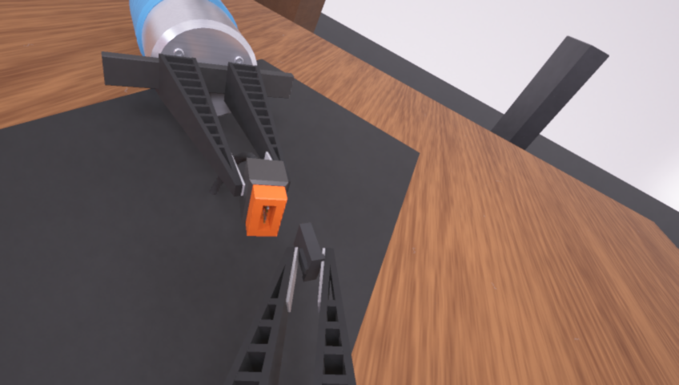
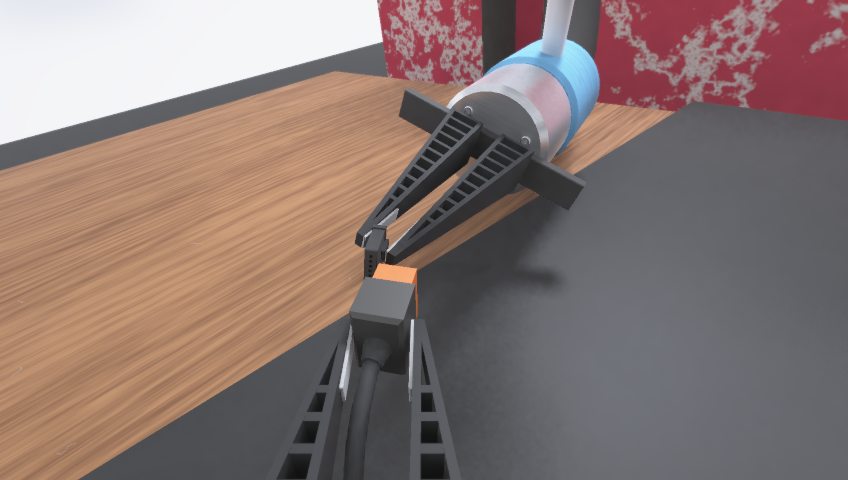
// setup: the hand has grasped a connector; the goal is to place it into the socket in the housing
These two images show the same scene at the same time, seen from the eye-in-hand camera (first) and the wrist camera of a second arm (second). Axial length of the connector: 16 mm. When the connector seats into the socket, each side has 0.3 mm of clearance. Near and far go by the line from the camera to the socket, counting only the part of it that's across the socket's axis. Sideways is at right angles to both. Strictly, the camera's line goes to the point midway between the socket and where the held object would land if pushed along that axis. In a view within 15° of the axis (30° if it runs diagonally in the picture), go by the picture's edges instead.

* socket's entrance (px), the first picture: (266, 218)
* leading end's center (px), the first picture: (301, 233)
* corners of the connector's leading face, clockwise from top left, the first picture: (299, 223), (310, 222), (304, 242), (293, 243)
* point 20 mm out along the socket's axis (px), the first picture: (273, 259)
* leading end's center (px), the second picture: (370, 266)
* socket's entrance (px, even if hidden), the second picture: (399, 289)
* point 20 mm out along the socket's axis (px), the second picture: (413, 251)
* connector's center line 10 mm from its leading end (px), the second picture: (375, 250)
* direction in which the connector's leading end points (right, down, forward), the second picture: [-0.10, 0.50, -0.86]
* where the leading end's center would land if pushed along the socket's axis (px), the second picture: (362, 282)
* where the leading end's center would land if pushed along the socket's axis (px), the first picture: (297, 217)
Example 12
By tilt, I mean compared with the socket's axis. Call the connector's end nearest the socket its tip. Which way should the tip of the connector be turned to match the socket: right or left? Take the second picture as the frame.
Left
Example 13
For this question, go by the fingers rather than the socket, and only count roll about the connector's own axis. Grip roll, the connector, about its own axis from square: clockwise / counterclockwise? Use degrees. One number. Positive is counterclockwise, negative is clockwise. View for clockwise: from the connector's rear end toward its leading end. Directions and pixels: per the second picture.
-16
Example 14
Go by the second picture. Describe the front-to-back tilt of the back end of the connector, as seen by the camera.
Leaning away from the camera
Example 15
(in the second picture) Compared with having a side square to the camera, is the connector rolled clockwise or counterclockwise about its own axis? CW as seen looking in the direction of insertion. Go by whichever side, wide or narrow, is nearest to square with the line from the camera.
clockwise
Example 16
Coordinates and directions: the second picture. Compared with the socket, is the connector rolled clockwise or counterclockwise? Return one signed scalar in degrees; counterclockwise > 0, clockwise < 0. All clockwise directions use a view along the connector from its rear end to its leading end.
+4
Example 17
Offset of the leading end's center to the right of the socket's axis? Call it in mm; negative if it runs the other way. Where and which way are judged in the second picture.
-12
